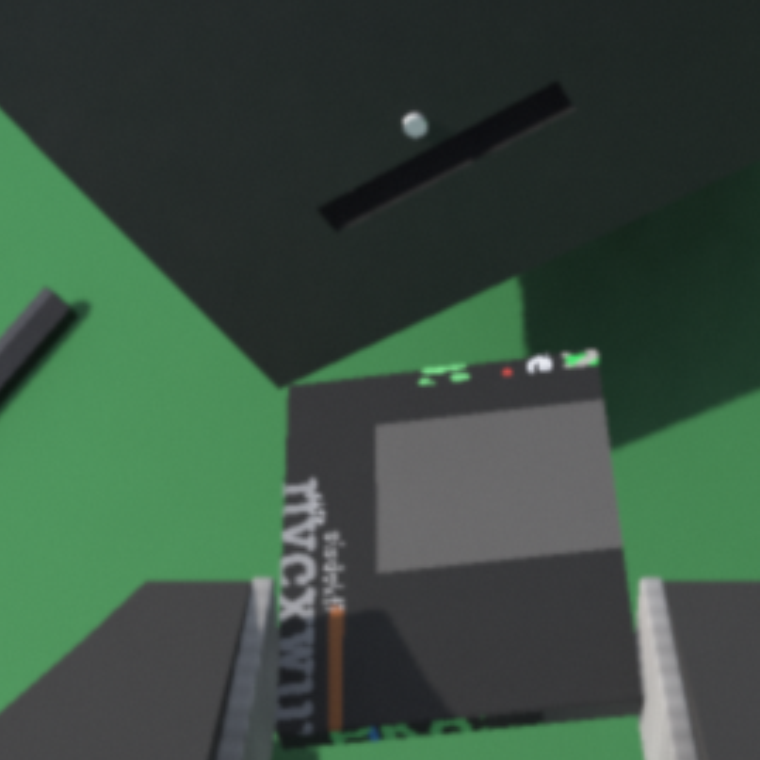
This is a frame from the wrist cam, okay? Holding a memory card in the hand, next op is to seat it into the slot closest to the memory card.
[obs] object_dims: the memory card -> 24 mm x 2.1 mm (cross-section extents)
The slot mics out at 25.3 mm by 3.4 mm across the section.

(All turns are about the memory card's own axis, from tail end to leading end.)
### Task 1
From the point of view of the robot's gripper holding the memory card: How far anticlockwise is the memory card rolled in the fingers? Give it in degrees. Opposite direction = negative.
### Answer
+6.8

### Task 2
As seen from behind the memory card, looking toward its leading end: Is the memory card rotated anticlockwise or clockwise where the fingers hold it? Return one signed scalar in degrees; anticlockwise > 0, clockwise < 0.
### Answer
+6.8

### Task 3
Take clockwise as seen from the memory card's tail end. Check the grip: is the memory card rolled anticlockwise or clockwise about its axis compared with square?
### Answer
Anticlockwise
